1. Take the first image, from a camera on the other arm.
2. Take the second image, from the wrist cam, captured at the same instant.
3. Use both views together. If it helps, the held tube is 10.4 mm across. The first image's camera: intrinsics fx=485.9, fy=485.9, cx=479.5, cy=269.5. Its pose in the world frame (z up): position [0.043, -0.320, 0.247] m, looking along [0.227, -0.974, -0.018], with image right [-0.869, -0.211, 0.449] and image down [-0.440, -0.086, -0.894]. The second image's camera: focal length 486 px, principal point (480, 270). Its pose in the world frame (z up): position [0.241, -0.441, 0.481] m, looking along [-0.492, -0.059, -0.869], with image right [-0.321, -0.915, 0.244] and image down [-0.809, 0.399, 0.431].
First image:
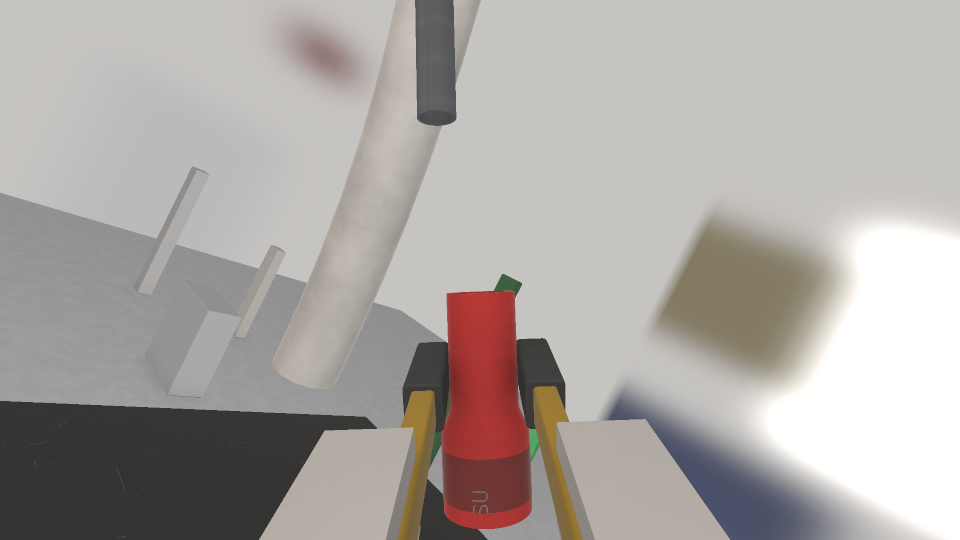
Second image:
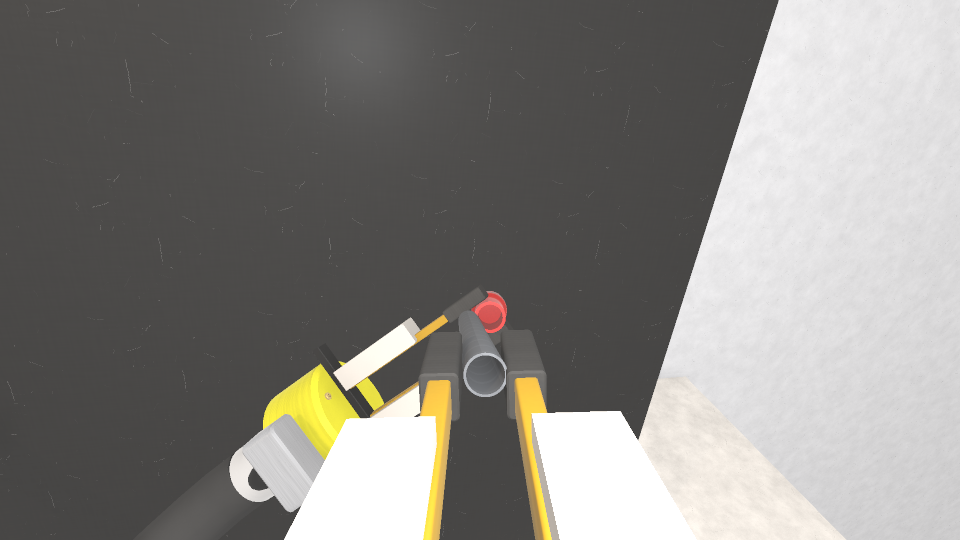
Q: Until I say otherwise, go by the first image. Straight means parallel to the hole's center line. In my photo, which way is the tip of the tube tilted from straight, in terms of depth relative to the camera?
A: Toward the camera
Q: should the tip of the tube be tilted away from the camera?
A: yes
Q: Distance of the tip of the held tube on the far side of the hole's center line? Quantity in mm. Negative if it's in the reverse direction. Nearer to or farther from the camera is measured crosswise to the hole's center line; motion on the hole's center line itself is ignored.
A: -6.9
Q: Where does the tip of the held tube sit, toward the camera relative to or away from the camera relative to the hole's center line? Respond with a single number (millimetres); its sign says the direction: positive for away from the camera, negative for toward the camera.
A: -6.9
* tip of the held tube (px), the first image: (436, 118)
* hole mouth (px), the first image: (480, 292)
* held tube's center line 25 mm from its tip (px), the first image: (435, 28)
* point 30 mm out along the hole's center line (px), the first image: (476, 184)
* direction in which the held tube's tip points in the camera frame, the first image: [0.03, 1.00, -0.09]
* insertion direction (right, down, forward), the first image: [0.04, 1.00, -0.02]
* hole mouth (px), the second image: (490, 317)
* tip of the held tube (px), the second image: (468, 320)
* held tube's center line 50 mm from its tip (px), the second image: (472, 332)
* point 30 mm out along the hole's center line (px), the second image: (490, 323)
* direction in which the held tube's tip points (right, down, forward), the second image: [-0.05, 0.01, 1.00]
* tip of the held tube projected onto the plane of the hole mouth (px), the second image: (470, 310)
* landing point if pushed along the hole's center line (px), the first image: (442, 294)
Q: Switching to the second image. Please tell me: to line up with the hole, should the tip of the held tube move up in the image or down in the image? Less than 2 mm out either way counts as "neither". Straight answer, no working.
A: down
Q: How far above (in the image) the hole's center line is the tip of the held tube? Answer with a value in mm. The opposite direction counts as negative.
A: 3.9
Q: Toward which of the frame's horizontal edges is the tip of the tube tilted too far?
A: Toward the bottom edge
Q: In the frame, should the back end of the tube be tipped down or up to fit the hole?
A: down
